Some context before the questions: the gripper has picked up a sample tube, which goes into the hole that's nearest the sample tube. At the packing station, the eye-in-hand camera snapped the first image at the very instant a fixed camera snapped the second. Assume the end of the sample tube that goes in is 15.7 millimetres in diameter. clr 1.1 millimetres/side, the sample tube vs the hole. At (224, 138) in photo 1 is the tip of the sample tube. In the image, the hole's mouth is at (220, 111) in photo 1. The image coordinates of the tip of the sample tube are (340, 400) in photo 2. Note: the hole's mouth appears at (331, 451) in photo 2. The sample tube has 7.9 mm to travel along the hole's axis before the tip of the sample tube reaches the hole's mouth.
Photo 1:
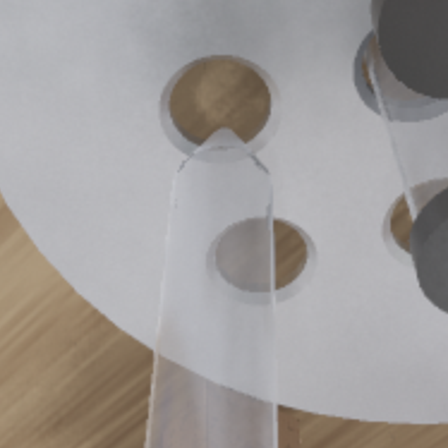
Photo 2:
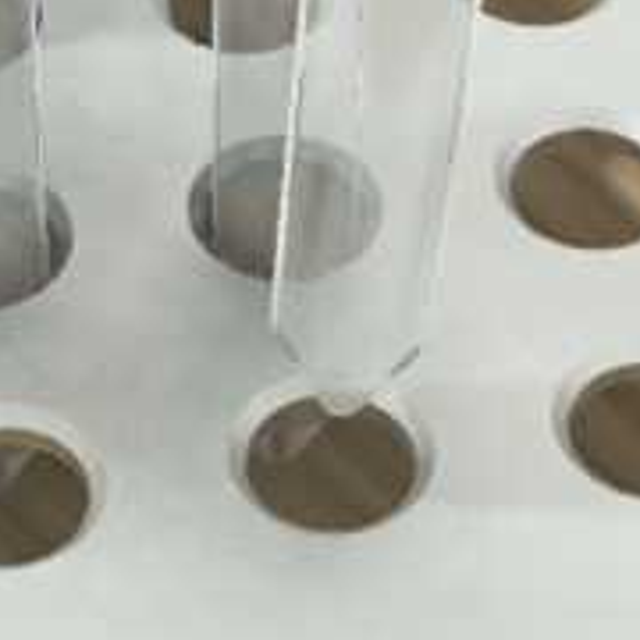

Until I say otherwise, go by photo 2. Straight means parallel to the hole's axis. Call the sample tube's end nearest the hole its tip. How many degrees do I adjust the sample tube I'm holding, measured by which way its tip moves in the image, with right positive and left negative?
3°

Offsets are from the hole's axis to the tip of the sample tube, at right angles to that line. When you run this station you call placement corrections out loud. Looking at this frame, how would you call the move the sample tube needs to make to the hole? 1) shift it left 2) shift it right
1

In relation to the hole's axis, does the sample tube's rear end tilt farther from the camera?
no

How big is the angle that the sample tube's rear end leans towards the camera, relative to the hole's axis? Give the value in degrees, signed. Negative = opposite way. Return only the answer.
3
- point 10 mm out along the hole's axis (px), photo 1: (222, 140)
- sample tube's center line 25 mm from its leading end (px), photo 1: (220, 231)
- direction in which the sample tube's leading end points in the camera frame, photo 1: [0.04, -0.63, 0.77]
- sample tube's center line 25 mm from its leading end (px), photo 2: (359, 250)
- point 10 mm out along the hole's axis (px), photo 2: (333, 390)
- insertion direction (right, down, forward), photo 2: [0.00, 0.64, 0.77]
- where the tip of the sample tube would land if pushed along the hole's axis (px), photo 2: (338, 448)
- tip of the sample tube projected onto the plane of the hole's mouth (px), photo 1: (223, 114)
